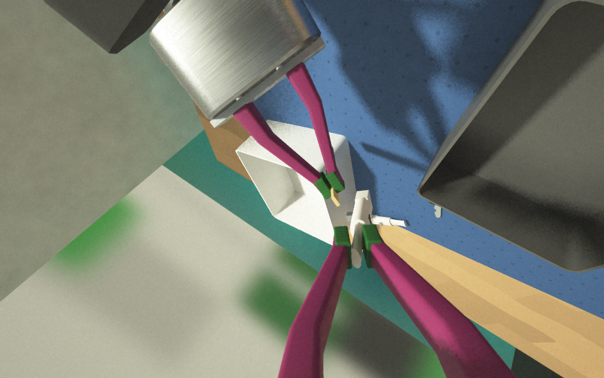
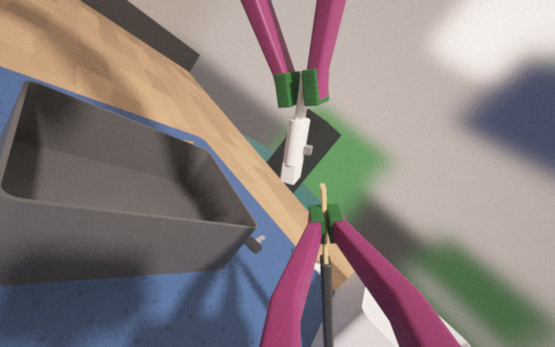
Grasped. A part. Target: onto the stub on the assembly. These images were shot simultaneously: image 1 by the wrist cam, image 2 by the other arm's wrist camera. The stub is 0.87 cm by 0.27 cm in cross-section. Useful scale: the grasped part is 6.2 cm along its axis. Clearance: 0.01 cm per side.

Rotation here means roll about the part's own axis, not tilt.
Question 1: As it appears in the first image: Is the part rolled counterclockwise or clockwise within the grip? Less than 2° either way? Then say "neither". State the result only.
Counterclockwise
